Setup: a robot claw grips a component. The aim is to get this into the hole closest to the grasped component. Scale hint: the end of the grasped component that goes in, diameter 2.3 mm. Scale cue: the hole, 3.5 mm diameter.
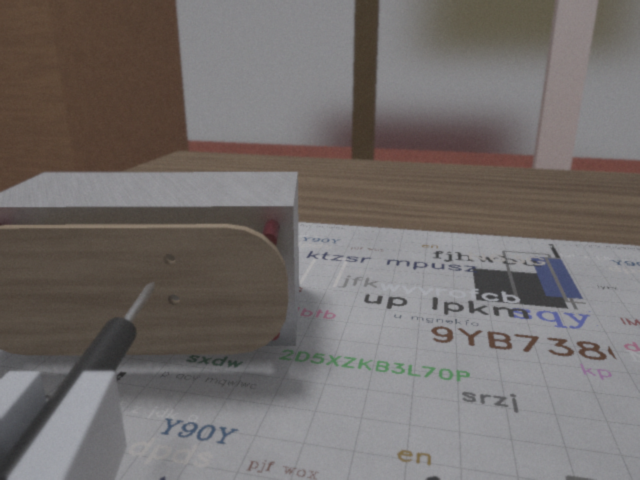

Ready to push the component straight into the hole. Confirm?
Yes. It's lined up and straight, so guide it straight in.
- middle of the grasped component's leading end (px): (153, 282)
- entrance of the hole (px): (169, 259)
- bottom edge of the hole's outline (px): (170, 264)
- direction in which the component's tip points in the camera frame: [-0.01, -0.34, 0.94]
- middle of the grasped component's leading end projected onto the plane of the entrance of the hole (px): (169, 259)
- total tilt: 0°
